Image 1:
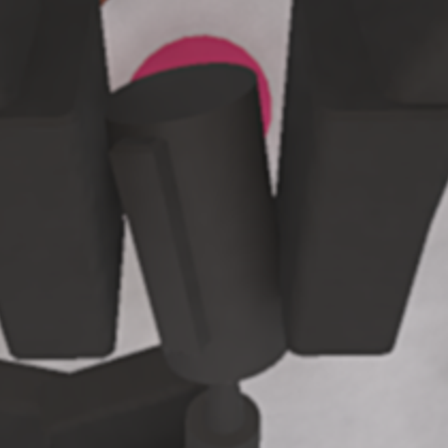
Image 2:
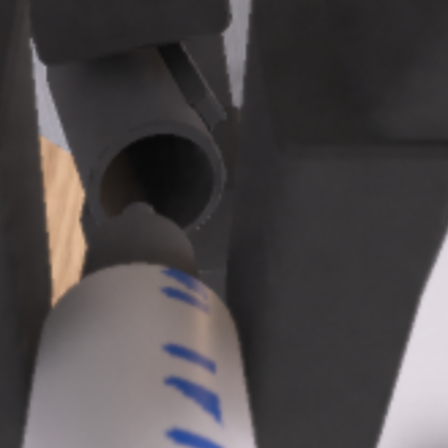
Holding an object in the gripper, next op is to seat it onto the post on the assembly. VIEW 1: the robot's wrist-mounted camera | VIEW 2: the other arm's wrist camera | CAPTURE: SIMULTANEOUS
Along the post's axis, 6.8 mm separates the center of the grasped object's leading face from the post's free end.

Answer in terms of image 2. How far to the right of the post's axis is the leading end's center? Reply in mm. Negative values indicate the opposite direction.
1.9
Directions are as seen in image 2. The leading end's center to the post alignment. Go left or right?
Left
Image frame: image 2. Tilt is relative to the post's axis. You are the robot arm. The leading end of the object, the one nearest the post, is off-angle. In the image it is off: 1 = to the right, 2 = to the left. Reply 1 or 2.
1
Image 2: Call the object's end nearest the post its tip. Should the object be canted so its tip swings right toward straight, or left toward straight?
Left
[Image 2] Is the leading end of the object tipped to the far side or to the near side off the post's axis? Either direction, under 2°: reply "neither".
Far side
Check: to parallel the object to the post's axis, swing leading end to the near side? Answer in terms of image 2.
Yes
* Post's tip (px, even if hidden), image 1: (224, 370)
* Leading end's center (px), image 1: (228, 343)
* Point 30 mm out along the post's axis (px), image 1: (229, 157)
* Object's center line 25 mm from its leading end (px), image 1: (185, 132)
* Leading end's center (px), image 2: (157, 188)
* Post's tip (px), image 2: (139, 218)
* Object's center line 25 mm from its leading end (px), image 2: (110, 82)
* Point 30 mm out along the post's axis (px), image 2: (139, 113)
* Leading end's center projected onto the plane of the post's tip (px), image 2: (158, 216)
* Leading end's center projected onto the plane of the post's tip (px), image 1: (227, 382)
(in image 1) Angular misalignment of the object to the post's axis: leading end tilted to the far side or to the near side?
Near side
